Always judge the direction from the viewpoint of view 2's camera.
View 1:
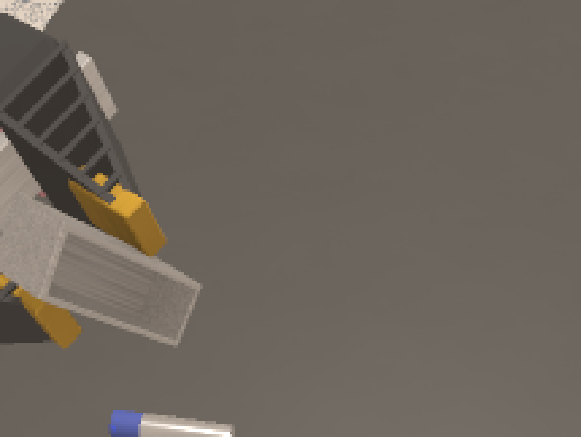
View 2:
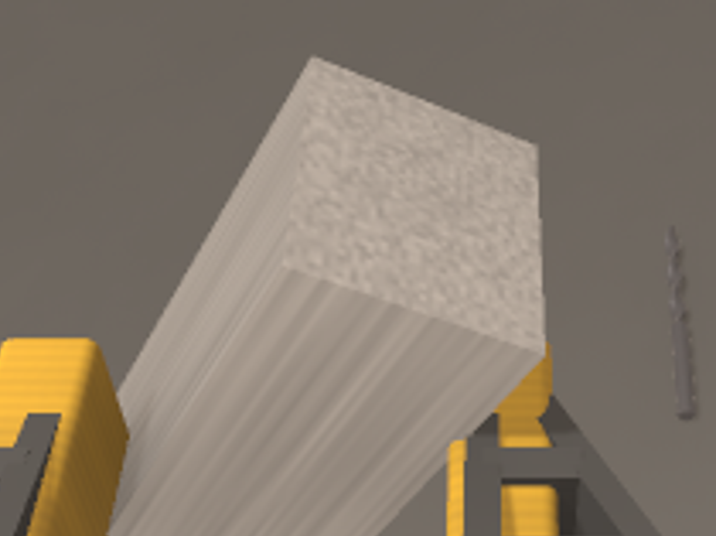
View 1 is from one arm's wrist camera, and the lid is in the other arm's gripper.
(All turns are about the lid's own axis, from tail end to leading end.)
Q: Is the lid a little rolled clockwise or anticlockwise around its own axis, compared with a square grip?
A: clockwise
